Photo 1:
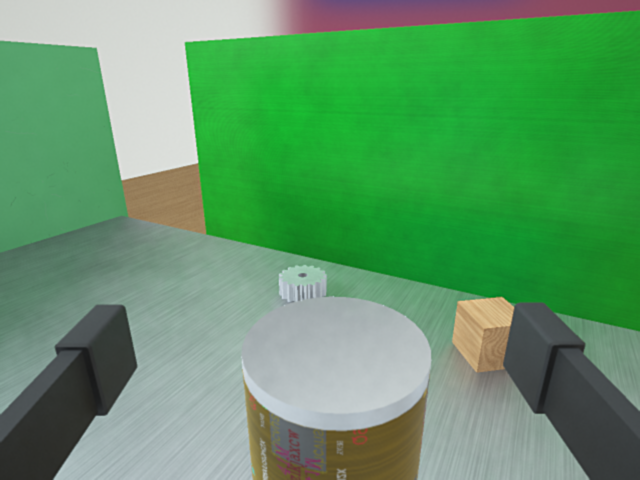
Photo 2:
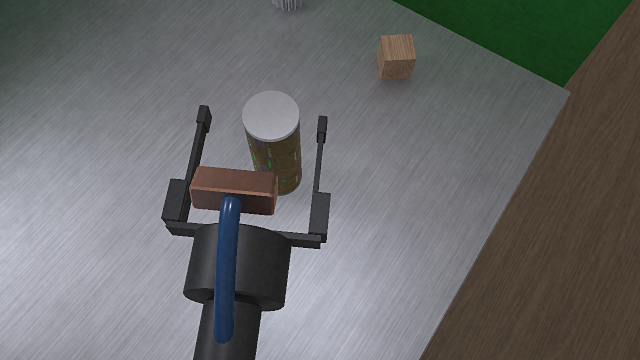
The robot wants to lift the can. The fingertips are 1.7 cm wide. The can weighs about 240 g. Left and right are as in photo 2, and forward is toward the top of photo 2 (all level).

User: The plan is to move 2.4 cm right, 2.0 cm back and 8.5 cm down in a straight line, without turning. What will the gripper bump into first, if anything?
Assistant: Nothing
